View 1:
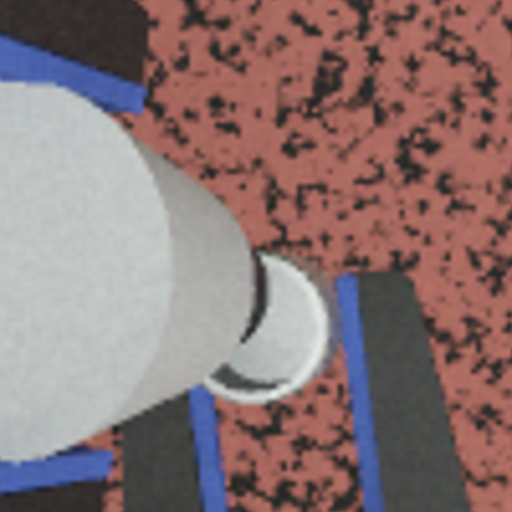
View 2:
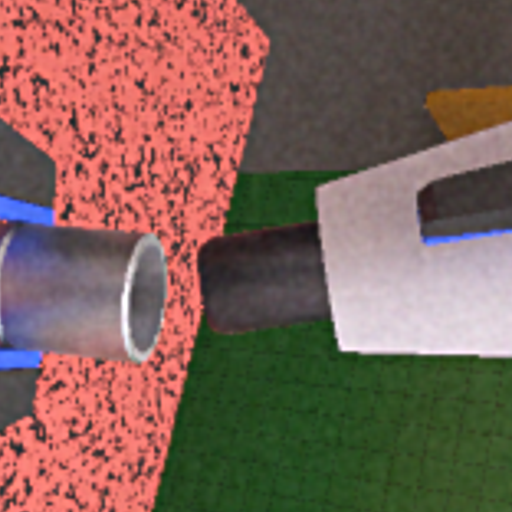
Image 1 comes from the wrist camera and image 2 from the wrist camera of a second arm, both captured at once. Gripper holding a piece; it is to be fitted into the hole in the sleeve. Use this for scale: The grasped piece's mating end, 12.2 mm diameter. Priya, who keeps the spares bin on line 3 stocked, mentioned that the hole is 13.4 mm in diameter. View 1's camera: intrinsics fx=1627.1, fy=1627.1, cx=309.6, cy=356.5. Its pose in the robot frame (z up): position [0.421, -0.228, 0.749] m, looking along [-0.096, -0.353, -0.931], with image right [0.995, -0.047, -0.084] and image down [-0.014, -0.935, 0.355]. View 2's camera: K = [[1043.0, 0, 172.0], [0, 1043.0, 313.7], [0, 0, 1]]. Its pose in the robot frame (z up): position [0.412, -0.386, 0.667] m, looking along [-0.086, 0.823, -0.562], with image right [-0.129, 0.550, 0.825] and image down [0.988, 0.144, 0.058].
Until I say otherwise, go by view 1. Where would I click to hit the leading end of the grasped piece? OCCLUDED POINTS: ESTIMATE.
(217, 291)
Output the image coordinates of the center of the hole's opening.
(251, 327)
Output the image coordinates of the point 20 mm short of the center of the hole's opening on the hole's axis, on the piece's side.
(222, 335)
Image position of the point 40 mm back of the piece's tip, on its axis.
(9, 271)
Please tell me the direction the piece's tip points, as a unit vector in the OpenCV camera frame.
[0.34, 0.00, 0.94]
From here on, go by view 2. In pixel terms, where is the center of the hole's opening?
(148, 298)
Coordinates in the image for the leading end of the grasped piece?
(206, 287)
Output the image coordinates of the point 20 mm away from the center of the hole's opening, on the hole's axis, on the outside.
(311, 315)
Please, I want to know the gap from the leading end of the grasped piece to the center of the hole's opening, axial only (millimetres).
6.1 mm
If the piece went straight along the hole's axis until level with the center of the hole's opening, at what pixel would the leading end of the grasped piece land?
(159, 283)
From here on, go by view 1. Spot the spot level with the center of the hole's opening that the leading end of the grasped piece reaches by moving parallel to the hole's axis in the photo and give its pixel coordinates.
(226, 290)
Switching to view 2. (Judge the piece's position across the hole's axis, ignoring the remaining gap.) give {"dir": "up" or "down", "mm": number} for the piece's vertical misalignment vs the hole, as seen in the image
{"dir": "up", "mm": 2.0}
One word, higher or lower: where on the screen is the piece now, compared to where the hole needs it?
higher
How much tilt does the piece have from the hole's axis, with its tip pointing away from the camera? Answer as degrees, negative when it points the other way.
-5
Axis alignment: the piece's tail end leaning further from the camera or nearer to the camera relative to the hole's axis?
further
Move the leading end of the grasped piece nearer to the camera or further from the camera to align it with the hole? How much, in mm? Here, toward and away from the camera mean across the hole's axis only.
nearer, 4.1 mm
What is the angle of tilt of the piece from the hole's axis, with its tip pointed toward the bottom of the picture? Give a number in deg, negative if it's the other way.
14
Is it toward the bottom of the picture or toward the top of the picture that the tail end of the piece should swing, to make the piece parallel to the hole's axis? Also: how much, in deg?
down, 14°
